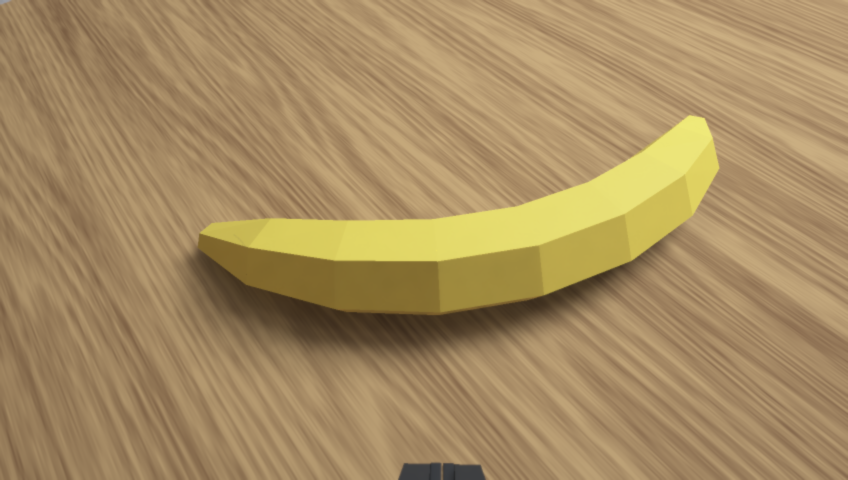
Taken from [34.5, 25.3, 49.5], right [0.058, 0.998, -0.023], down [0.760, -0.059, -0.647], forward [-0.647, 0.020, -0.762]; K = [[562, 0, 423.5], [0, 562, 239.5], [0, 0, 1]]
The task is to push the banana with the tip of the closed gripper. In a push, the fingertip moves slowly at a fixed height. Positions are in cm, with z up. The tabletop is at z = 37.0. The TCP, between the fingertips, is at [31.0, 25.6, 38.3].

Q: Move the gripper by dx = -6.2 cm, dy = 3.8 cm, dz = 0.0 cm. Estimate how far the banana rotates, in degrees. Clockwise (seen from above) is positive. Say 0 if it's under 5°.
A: -10
